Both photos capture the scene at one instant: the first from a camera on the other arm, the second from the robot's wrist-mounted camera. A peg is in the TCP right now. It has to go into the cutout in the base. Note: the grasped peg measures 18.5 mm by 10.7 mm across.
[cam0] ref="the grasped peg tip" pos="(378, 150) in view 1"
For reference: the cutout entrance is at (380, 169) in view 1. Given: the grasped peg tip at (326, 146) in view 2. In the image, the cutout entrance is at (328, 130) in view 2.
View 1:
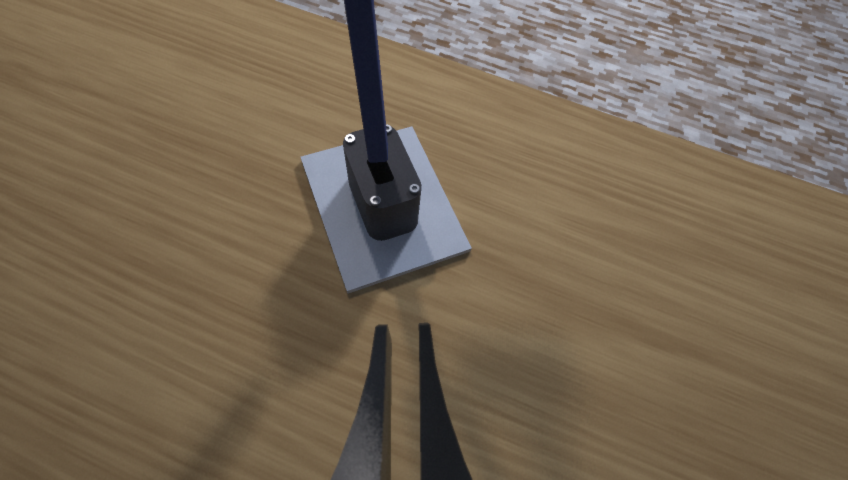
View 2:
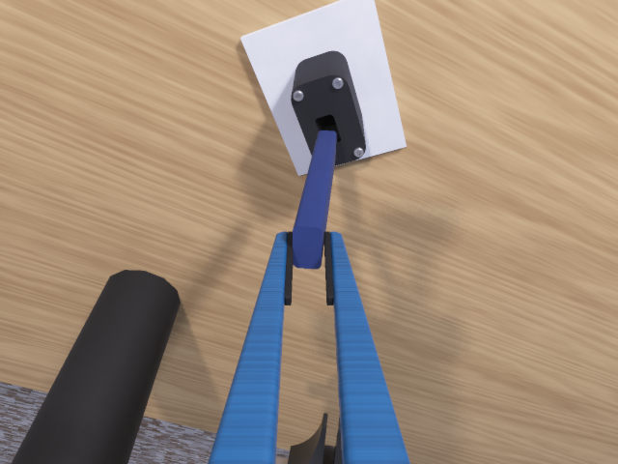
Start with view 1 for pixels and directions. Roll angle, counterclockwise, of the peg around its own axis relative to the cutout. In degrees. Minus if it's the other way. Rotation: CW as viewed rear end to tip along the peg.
-19
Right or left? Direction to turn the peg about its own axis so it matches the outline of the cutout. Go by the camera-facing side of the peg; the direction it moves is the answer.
Right
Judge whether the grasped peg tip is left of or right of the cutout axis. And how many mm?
0.8 mm left
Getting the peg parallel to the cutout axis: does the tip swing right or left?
Left
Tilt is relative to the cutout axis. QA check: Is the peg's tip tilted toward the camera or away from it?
The tip is tilted 9° toward the camera.
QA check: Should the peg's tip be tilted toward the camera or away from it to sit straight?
The tip should be tilted 9° away from the camera.
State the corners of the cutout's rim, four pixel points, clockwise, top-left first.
(365, 159), (383, 154), (395, 180), (376, 185)
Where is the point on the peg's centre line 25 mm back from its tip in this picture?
(373, 112)
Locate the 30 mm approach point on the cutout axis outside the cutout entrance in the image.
(378, 135)
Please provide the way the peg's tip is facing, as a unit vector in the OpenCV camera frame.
[0.02, 0.57, 0.82]
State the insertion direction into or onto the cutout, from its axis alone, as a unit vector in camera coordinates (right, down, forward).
[-0.06, 0.44, 0.90]
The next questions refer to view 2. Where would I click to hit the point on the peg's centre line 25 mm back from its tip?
(323, 163)
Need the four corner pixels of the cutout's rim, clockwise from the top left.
(314, 119), (332, 113), (341, 141), (324, 146)
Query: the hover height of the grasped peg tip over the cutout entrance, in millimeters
18.6
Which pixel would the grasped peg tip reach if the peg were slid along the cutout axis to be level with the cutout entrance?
(327, 131)
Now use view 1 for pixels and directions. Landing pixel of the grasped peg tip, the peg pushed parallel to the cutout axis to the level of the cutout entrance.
(378, 170)
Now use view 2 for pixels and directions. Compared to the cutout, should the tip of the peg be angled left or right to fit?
Left.
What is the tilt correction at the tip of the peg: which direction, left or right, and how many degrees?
Left, 4°
